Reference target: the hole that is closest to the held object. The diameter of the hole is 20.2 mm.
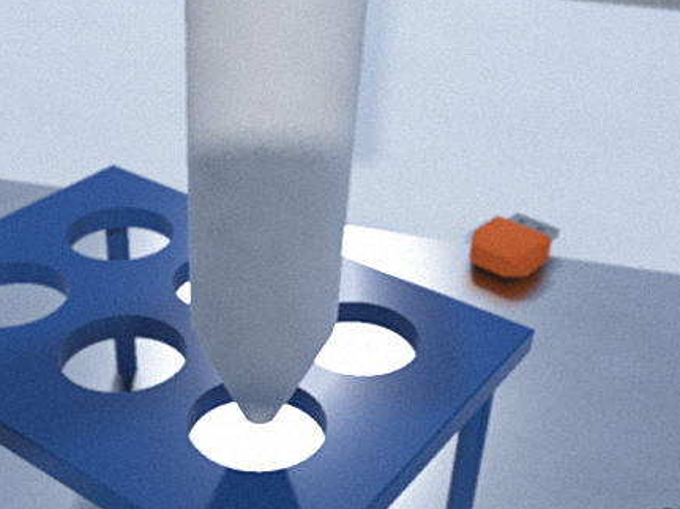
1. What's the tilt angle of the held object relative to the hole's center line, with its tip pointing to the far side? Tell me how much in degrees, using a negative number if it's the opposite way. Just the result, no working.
+3
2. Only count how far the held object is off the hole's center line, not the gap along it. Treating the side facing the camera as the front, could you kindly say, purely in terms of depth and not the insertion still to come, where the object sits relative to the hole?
In front of it
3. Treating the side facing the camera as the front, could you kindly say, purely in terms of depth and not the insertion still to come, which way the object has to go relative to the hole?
Toward the back
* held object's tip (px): [259, 413]
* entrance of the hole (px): [257, 420]
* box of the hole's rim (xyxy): [187, 377, 327, 469]
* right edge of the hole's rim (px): [327, 421]
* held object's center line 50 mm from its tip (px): [272, 88]
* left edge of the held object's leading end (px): [242, 413]
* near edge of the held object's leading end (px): [259, 425]
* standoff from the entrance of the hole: 2.1 mm
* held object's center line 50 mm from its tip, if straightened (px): [265, 78]
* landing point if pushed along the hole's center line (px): [259, 425]
